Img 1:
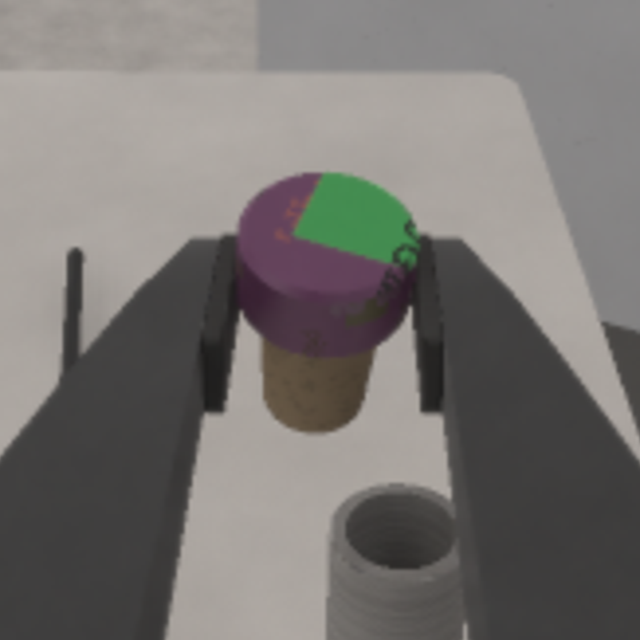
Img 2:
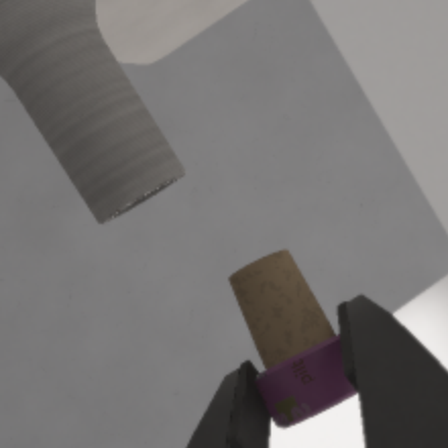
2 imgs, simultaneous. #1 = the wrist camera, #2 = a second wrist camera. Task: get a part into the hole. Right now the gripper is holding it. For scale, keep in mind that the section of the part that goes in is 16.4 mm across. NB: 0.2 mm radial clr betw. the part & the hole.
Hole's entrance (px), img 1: (400, 529)
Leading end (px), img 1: (313, 392)
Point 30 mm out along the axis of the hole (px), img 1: (411, 369)
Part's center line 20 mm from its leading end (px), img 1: (322, 300)
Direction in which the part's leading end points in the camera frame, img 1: [-0.07, 0.68, 0.73]
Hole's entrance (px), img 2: (144, 199)
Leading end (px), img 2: (258, 264)
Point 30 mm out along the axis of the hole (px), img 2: (218, 316)
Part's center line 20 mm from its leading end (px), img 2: (299, 348)
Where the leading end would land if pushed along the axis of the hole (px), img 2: (197, 166)
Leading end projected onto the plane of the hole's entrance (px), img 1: (311, 523)
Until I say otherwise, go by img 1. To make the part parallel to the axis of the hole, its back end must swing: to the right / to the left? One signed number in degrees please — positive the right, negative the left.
-3.1
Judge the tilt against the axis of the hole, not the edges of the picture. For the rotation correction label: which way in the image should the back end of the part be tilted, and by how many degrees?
Left, 3.1°
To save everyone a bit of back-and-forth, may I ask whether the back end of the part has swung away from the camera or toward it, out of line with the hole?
Toward
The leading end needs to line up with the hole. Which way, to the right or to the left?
Right
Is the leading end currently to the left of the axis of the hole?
Yes
